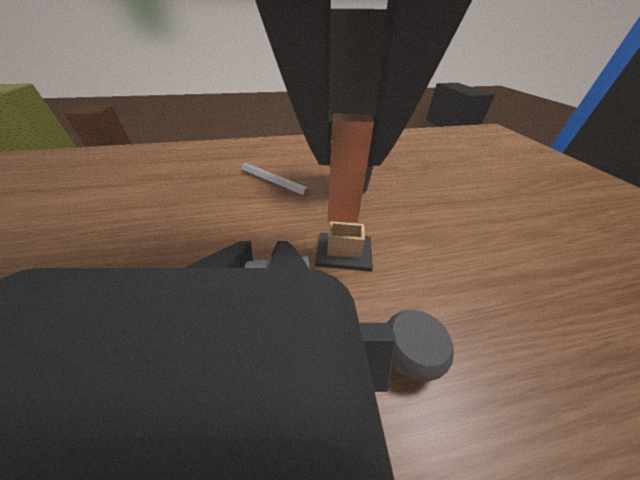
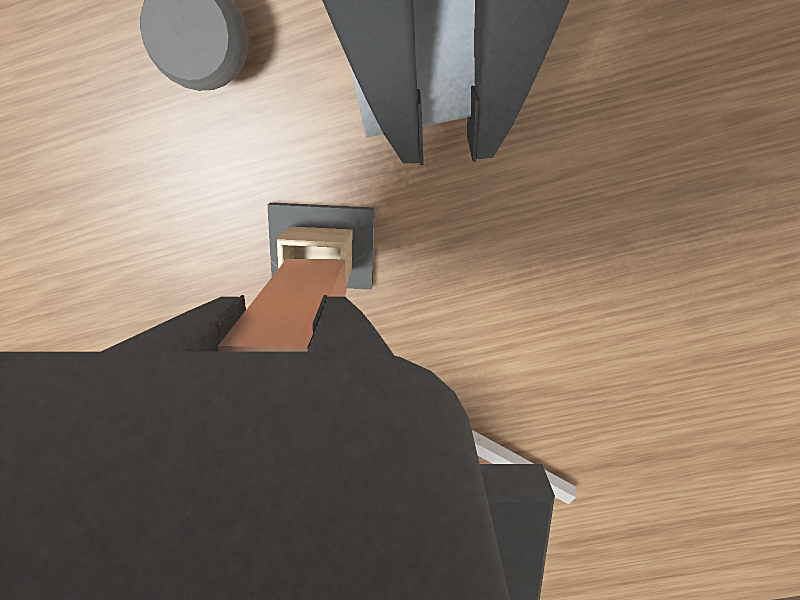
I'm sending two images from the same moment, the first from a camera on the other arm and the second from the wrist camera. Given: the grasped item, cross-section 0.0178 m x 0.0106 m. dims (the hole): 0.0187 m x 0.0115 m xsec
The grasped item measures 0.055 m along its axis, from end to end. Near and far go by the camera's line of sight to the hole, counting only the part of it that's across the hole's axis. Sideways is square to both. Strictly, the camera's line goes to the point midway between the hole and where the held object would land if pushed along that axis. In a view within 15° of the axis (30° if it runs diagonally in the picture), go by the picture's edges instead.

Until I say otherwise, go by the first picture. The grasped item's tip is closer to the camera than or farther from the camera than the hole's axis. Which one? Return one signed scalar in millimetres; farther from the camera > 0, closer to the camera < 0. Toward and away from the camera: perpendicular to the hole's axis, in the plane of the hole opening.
0.0

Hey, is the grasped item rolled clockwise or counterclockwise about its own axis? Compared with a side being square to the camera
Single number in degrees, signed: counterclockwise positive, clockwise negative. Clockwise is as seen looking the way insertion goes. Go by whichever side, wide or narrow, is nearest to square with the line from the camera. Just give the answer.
4

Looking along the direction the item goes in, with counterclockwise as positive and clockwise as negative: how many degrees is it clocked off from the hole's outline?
2°

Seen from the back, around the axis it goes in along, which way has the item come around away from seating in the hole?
Counterclockwise

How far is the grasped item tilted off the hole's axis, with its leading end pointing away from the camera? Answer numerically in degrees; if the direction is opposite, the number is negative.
0
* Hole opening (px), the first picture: (346, 229)
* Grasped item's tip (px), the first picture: (342, 216)
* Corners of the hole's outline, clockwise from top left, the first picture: (332, 223), (361, 225), (361, 237), (331, 234)
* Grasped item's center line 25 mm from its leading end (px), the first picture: (346, 179)
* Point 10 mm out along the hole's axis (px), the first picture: (348, 217)
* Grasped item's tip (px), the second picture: (316, 275)
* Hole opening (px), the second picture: (311, 263)
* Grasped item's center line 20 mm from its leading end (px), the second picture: (302, 301)
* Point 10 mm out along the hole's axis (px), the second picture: (305, 274)
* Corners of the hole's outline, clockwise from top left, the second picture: (282, 245), (340, 248), (340, 281), (283, 278)
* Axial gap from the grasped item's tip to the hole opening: 10.2 mm
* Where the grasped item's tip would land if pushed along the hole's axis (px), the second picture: (322, 264)
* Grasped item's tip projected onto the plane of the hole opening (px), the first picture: (341, 229)
